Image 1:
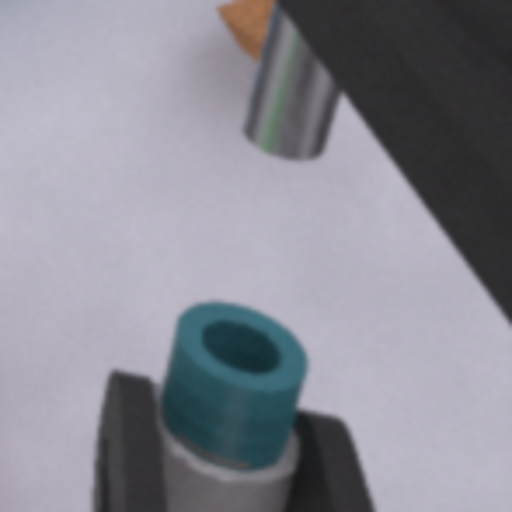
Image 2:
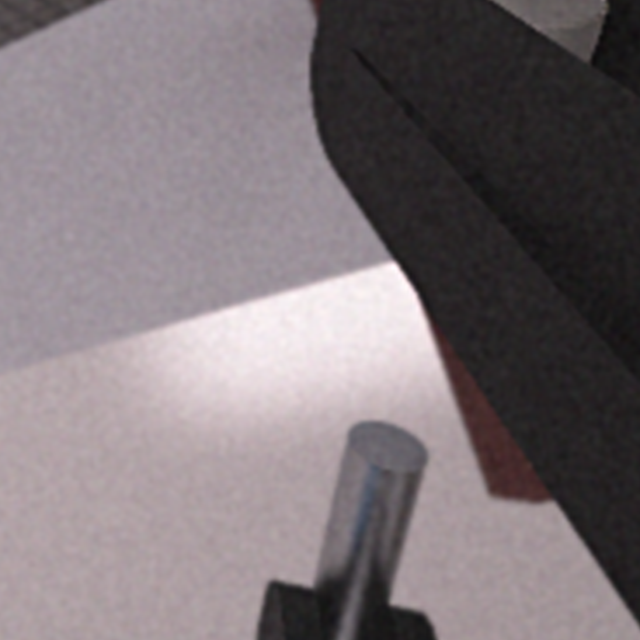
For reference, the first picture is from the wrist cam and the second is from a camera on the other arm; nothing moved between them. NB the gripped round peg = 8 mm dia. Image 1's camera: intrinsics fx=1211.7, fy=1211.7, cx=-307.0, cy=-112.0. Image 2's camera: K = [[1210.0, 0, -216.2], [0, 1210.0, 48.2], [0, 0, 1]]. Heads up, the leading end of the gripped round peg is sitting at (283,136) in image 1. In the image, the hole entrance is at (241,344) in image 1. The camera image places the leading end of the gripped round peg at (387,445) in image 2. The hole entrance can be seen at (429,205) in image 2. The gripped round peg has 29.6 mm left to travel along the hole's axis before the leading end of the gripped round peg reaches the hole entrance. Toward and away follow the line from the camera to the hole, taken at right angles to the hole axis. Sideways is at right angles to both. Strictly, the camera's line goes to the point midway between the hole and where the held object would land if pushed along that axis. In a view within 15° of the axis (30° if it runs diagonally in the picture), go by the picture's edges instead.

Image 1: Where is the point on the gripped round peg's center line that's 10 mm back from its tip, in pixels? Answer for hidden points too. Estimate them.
(305,56)
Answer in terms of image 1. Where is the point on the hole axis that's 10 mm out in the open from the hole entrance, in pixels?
(258,274)
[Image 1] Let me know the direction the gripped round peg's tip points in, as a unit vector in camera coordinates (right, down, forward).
[0.00, 0.89, 0.45]
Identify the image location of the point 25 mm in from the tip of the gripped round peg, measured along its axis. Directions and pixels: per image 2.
(344,616)
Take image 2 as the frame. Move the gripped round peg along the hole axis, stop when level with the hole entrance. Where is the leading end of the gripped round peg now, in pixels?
(459,220)
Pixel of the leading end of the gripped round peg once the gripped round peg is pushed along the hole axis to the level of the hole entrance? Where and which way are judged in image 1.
(228,356)
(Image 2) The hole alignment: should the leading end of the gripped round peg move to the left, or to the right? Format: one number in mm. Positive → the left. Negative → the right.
2.8
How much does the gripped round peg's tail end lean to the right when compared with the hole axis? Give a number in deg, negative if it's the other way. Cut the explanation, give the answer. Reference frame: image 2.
3
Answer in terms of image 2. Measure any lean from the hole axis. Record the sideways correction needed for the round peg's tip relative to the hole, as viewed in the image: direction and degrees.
Right, 3°
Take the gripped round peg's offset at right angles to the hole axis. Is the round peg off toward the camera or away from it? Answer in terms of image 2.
toward
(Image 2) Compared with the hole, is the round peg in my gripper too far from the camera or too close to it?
It's too close to the camera.
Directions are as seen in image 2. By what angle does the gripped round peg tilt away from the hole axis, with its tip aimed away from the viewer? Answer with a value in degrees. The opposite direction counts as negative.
4
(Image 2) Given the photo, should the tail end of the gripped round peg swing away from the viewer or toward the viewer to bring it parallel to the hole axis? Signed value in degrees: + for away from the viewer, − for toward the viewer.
4
